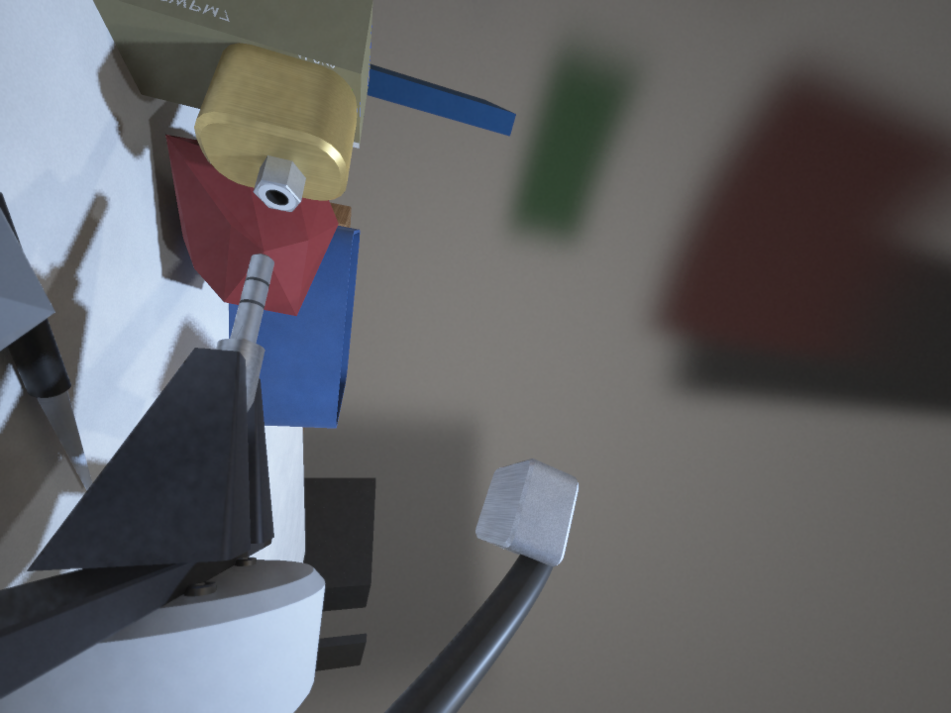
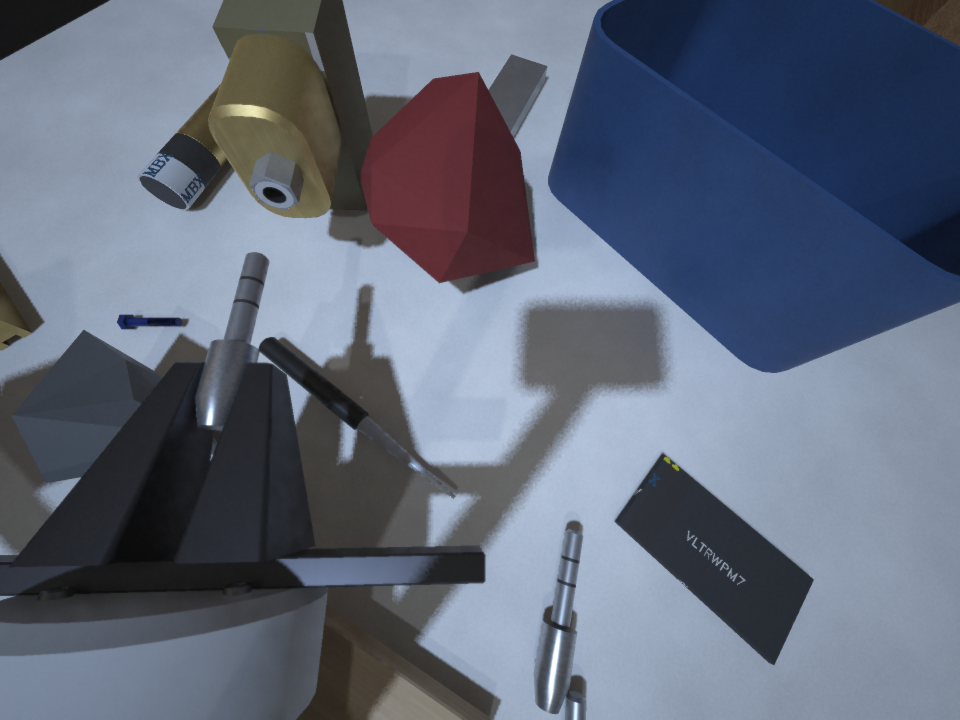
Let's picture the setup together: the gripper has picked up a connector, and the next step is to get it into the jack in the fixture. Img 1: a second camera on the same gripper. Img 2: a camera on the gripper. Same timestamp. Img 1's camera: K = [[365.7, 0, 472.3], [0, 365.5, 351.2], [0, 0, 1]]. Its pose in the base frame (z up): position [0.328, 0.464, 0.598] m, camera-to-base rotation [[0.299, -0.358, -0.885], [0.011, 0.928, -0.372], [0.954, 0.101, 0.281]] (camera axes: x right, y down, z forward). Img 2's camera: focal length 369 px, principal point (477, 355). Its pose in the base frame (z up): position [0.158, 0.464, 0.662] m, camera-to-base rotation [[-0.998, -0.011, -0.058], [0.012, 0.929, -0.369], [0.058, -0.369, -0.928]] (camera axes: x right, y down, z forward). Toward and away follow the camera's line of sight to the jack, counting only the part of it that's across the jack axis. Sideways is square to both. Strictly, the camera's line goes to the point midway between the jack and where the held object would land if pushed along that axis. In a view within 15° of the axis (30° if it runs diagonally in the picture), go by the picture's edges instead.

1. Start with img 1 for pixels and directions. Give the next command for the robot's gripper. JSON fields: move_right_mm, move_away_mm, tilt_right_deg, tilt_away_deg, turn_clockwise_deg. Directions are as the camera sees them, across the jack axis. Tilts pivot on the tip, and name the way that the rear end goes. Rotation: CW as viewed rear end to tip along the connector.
{"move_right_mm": -0.2, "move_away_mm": 0.2, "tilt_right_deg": 0, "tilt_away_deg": 0, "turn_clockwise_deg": 0}
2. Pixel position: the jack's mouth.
(277, 197)
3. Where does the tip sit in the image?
(263, 258)
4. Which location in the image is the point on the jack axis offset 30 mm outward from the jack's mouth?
(258, 273)
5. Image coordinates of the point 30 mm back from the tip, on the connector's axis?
(241, 346)
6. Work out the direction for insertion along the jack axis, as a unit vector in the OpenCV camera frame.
[-0.01, -0.93, 0.37]
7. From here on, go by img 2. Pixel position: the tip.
(258, 256)
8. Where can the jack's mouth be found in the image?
(274, 195)
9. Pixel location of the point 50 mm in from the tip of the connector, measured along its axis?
(217, 420)
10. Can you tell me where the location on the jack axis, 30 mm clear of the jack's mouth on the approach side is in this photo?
(255, 272)
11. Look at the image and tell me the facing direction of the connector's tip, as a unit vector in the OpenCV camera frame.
[-0.01, -0.93, 0.37]
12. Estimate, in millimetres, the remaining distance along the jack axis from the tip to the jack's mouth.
24.4 mm
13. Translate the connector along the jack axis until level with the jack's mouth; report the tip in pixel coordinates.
(273, 194)
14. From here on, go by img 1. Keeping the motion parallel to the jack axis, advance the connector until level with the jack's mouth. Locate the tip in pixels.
(278, 197)
